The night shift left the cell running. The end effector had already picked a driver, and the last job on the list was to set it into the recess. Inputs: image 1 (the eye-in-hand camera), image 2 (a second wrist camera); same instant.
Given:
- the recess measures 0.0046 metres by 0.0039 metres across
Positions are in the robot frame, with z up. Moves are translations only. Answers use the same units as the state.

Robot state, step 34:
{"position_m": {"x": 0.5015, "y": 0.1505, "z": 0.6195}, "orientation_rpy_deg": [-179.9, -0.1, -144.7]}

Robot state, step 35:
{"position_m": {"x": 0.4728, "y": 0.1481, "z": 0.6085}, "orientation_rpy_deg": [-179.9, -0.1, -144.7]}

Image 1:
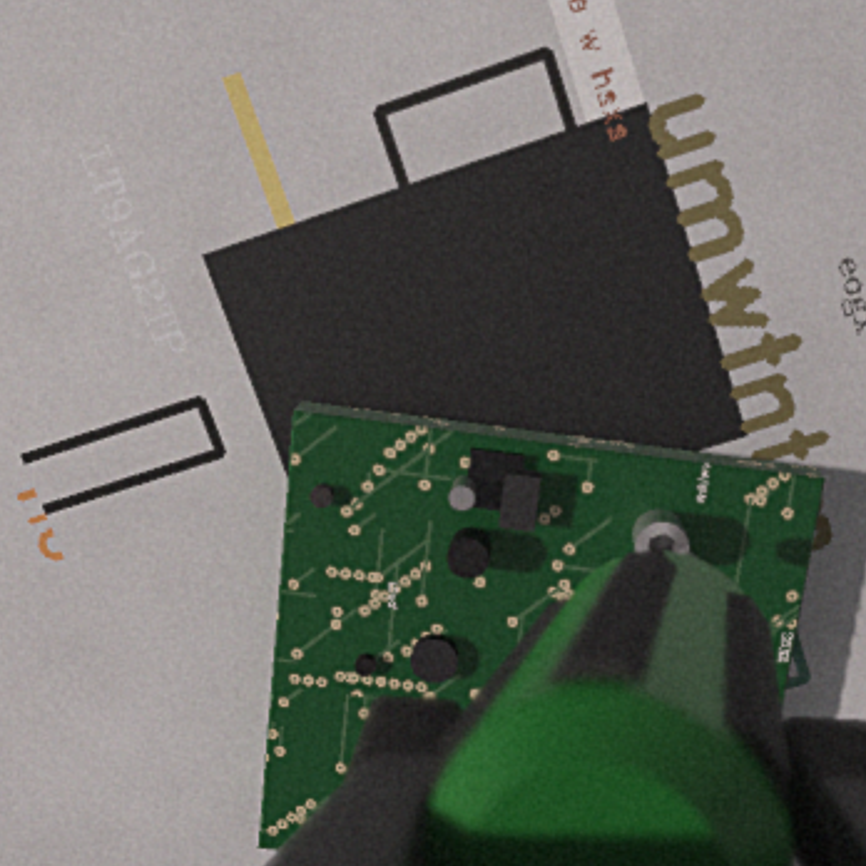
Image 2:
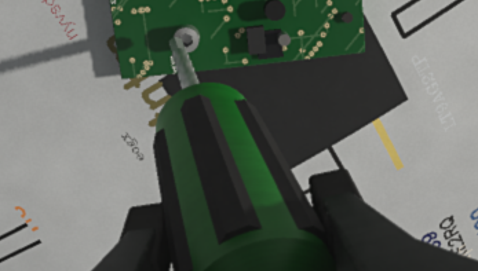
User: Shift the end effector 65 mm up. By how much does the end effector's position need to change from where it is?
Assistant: {"x": 0.0000, "y": 0.0000, "z": 0.0650}
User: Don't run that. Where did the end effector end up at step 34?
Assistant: {"x": 0.5015, "y": 0.1505, "z": 0.6195}
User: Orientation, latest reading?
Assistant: [-179.9, -0.1, -144.7]
